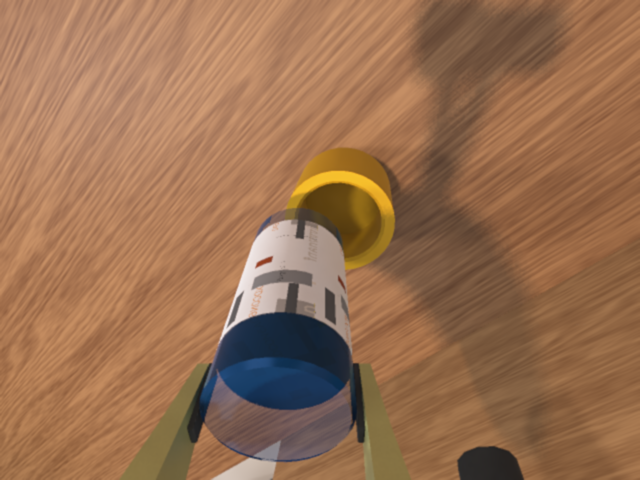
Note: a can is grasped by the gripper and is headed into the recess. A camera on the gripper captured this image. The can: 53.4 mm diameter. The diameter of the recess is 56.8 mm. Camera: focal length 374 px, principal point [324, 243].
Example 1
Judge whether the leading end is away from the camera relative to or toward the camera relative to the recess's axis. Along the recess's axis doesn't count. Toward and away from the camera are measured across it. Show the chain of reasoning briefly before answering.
Leading end at [299, 246], recess at [339, 223]
Gap along the axis ≈ 29.8 mm
Pushed straight in, it lands at [306, 225]
Its miss has a component of 8.9 px away from the camera
Scale that way ≈ 1.32 px/mm
Offset = 8.9 / 1.32 = 6.7 mm
So: away
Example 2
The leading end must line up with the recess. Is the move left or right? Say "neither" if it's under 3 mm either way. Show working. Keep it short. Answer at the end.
Leading end at [299, 246], recess at [339, 223]
Gap along the axis ≈ 29.8 mm
Pushed straight in, it lands at [306, 225]
Its miss has a component of 31.9 px left
Scale that way ≈ 1.48 px/mm
Offset = 31.9 / 1.48 = 21.6 mm
So: right
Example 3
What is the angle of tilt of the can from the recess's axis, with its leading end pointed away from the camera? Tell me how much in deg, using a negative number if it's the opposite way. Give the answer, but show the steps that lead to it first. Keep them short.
If it were straight, the can would be seen about 31° from end-on
It's seen about 30° from end-on
Its back end leans 31 - 30 = 1° toward the camera, so its leading end points away from the camera
So: +1
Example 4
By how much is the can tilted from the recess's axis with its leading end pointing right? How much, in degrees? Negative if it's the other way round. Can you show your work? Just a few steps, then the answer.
Leading end at [299, 246]
50 mm back along its center line: [292, 297]
If it were straight, that would be at [282, 296]
The difference has a component of 9.9 px right
At about 2.03 px/mm, that's 9.9 / 2.03 = 4.9 mm
Its back end leans asin(4.9 / 50) = 6° that way, so its leading end points left
So: -6
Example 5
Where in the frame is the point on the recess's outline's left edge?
[298, 214]
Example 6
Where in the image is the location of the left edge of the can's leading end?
[258, 239]
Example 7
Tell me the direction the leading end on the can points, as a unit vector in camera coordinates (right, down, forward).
[0.00, -0.49, 0.87]
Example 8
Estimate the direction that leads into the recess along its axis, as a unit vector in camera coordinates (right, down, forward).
[0.10, -0.49, 0.87]
